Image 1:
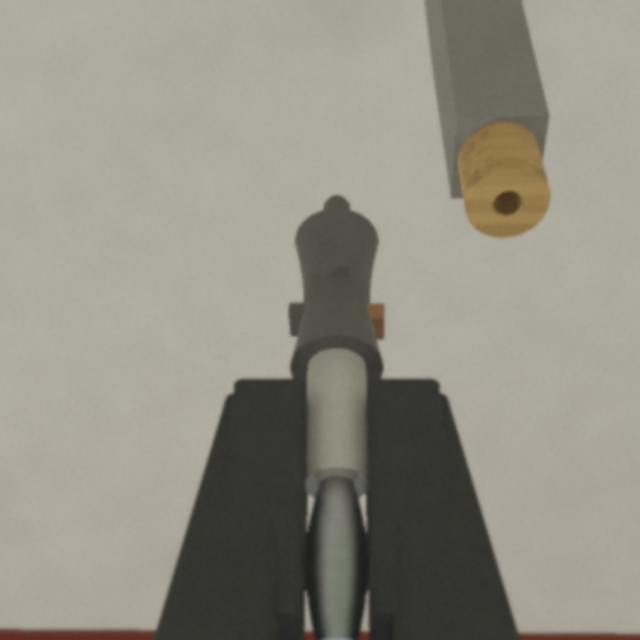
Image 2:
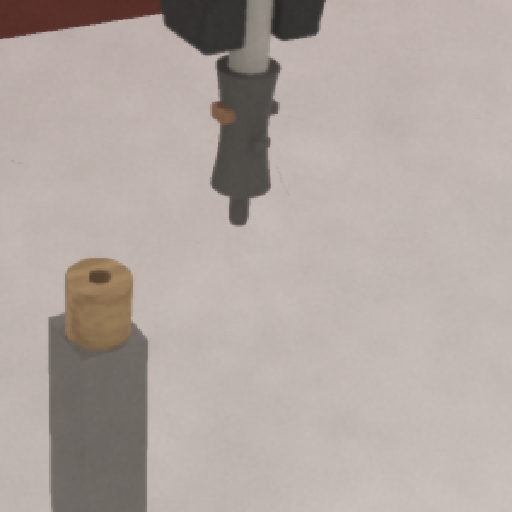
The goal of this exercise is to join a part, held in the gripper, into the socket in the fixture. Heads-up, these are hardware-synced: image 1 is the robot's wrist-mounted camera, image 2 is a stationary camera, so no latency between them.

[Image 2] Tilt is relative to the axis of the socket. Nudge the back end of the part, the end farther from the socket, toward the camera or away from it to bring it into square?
Toward the camera
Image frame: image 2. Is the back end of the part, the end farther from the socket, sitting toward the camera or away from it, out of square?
Away from it
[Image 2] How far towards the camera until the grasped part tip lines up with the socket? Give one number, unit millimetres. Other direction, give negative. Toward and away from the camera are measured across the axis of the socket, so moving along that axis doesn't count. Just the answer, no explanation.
7.7
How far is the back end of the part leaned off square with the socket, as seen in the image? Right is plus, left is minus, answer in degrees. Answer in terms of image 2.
-2°
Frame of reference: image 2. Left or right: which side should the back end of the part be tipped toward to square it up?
Right
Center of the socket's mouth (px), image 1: (508, 204)
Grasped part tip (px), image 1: (336, 203)
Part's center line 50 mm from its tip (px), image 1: (336, 514)
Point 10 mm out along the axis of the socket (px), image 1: (516, 245)
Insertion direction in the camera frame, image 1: [0.00, -0.75, 0.66]
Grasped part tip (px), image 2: (238, 222)
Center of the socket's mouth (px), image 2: (99, 276)
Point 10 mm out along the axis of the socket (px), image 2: (100, 230)
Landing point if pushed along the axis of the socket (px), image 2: (233, 261)
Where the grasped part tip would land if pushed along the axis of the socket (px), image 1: (336, 167)
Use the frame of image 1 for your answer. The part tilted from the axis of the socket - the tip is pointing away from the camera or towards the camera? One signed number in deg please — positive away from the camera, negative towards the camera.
-5
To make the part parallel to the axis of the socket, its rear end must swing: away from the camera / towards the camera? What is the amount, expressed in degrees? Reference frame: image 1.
Towards, 5°
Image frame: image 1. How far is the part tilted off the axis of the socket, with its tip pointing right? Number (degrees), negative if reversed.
1
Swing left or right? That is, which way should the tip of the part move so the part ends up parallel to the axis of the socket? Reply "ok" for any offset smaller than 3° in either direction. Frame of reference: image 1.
ok
